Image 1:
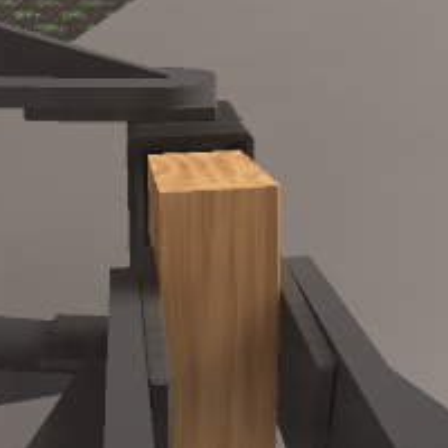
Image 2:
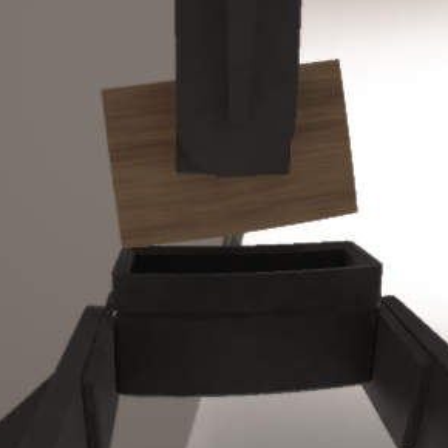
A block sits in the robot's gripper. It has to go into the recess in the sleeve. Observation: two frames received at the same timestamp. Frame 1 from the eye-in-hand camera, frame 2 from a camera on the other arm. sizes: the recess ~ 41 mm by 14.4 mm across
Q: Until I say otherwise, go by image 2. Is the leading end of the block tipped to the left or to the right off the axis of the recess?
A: right
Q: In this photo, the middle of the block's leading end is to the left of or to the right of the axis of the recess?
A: left
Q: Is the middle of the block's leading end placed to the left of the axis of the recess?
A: yes
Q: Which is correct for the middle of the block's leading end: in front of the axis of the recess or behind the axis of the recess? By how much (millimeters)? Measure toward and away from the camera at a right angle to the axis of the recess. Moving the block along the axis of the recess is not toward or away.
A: 0.0 mm
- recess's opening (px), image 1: [191, 272]
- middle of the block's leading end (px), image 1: [196, 281]
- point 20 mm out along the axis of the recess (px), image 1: [204, 333]
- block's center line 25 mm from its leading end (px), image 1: [219, 345]
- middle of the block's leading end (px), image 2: [238, 225]
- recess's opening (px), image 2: [245, 258]
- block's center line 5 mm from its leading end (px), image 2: [235, 198]
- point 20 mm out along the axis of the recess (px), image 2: [247, 148]
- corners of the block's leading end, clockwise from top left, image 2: [130, 231], [336, 201], [358, 213], [122, 248]
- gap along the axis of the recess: 6.2 mm
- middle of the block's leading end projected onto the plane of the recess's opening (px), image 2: [238, 258]
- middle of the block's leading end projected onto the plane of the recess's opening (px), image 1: [192, 264]
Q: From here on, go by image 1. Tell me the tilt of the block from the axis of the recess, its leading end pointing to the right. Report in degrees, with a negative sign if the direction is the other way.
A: -2
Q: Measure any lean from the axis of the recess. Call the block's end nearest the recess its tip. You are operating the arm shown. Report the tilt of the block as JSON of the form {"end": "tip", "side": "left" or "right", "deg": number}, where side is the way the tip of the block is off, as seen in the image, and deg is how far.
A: {"end": "tip", "side": "left", "deg": 2}
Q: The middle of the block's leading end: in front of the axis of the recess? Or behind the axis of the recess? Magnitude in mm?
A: in front, 1.3 mm
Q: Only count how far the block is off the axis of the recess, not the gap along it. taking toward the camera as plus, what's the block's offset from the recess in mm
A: +1.3 mm
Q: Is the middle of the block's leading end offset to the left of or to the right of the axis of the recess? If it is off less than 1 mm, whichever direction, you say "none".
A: none
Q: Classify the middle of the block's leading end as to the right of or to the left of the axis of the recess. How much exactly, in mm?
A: right, 0.4 mm
